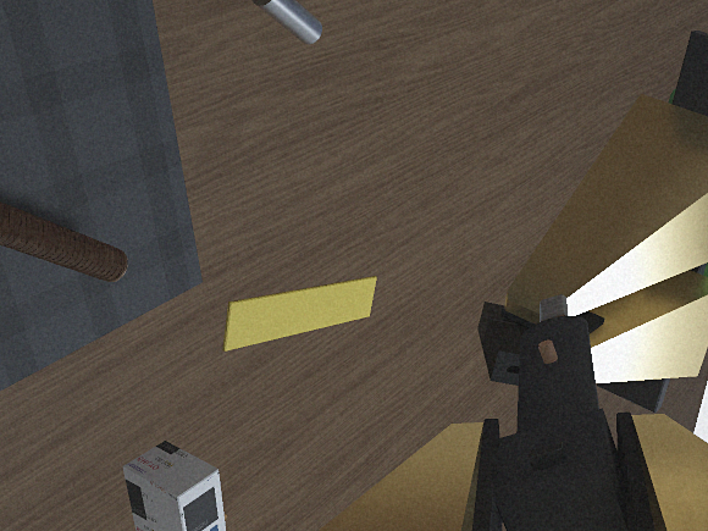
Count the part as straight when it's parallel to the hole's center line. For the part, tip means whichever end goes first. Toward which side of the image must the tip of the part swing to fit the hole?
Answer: Left
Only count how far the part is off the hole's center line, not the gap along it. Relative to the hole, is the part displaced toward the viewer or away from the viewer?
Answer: Toward the viewer
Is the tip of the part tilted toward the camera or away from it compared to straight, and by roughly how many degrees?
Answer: Away from the camera, 3.3°
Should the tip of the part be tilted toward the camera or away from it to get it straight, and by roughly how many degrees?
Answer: Toward the camera, 3.3°
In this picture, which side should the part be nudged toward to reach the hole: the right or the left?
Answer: It should be nudged toward the left.
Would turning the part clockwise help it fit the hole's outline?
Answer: Yes.
